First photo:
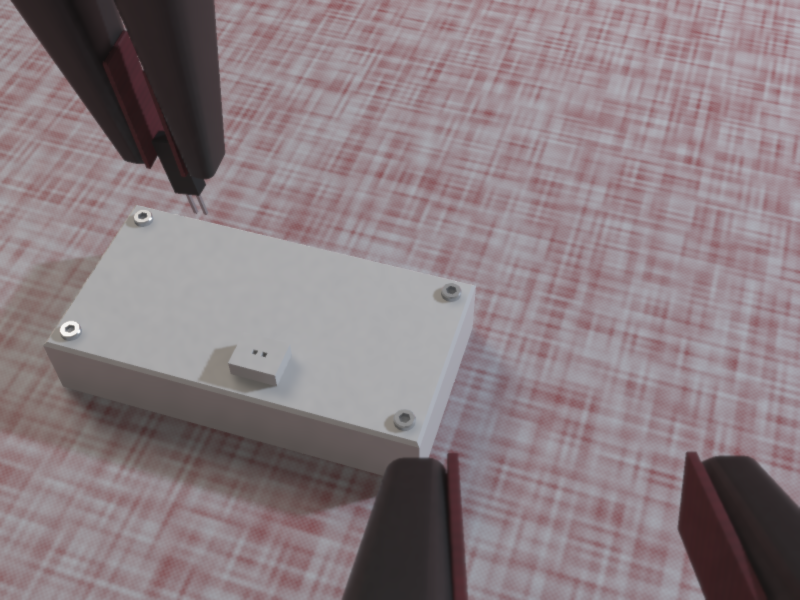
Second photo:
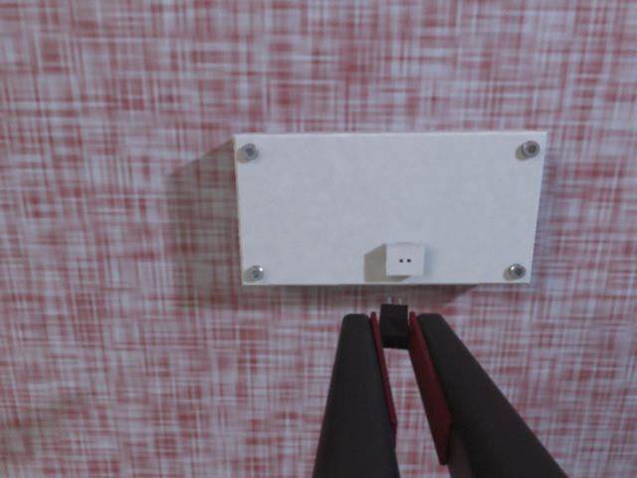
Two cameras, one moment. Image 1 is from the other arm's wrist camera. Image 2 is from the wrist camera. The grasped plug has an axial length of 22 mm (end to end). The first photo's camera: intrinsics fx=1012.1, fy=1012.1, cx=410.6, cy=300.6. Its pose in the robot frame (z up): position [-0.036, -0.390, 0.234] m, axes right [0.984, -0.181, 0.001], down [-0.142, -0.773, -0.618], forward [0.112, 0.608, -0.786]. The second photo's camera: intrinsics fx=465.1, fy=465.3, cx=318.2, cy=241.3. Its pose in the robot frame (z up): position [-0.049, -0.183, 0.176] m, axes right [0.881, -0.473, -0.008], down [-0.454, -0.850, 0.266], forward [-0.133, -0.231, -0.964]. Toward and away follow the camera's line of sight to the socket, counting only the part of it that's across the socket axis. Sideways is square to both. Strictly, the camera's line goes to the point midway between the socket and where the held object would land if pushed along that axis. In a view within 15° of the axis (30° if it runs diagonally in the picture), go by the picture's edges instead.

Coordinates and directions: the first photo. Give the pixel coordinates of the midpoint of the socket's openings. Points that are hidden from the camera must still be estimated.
(259, 353)
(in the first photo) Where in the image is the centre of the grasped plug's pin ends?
(201, 213)
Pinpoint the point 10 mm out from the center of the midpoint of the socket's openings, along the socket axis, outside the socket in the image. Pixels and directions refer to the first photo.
(254, 329)
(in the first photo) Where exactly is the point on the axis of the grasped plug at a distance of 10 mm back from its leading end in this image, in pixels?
(186, 179)
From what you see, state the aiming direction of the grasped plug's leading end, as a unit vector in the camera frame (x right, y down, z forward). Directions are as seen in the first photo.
[0.16, 0.65, 0.74]
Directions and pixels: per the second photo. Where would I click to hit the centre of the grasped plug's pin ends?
(394, 299)
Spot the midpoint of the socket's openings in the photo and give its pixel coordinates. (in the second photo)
(405, 261)
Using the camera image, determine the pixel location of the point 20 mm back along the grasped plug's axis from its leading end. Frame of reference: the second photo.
(392, 336)
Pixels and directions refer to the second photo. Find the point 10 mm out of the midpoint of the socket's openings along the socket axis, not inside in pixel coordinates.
(410, 270)
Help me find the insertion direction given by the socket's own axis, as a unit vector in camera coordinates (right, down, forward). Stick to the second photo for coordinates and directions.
[0.01, -0.27, 0.96]
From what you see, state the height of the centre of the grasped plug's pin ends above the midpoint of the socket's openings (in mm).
43.9 mm
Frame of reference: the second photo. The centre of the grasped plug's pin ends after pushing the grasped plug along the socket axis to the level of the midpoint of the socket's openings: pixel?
(375, 248)
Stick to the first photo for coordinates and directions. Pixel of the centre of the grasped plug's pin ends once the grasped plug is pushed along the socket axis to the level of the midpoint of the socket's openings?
(228, 330)
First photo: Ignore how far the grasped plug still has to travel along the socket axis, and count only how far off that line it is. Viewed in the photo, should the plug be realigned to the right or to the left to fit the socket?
Right
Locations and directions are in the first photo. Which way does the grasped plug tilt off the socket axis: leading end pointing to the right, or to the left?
Right
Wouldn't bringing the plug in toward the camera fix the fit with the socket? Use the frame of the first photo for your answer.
Yes
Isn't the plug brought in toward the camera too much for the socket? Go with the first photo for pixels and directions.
No
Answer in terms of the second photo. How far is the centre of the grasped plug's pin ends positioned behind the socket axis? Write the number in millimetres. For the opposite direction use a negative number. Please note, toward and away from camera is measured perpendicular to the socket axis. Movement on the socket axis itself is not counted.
-8.4
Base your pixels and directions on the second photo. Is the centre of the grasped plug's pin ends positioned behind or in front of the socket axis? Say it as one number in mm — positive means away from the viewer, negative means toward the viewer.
-8.4
